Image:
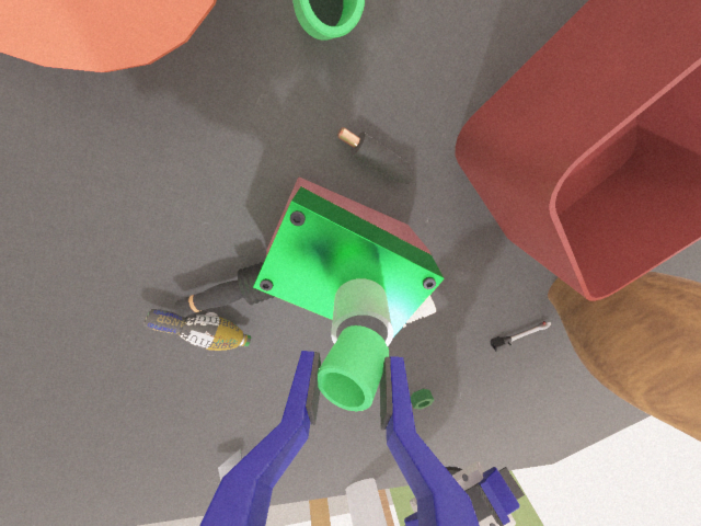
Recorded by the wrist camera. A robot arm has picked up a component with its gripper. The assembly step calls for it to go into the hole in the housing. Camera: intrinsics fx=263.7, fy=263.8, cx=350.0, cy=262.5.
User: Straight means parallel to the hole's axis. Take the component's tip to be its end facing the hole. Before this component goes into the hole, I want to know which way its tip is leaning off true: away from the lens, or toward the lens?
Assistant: Away from the lens

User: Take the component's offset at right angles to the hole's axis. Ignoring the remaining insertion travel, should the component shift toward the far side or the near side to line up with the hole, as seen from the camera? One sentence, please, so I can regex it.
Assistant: It should shift toward the near side.

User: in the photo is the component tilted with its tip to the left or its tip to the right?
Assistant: right

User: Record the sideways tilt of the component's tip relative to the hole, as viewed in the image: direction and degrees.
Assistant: Right, 22°
